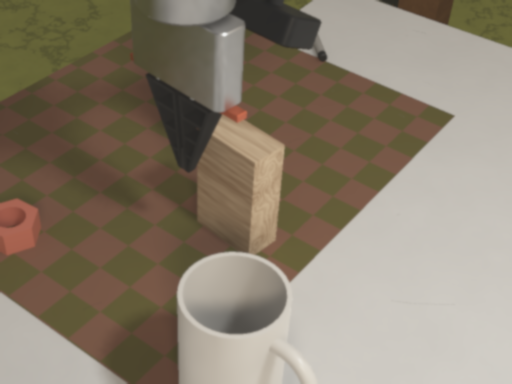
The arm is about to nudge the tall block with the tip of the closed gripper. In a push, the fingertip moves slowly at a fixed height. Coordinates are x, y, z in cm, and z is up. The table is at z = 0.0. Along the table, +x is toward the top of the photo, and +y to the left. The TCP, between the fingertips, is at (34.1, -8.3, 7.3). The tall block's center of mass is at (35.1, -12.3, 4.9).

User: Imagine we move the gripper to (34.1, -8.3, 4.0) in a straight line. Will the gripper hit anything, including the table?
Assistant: No
